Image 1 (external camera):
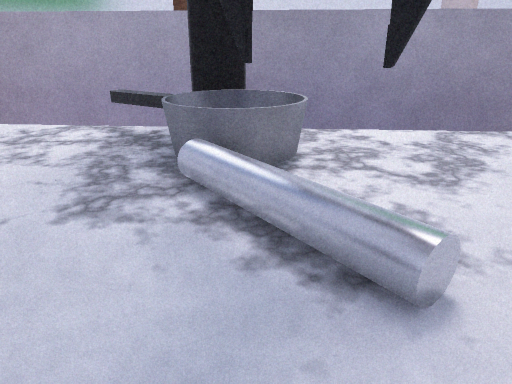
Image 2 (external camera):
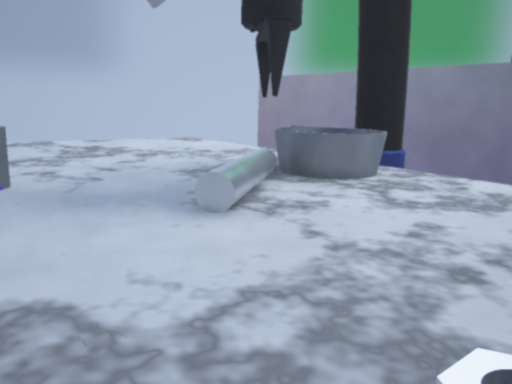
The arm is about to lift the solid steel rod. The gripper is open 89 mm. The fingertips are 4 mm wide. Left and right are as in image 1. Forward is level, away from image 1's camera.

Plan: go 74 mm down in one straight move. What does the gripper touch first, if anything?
The solid steel rod
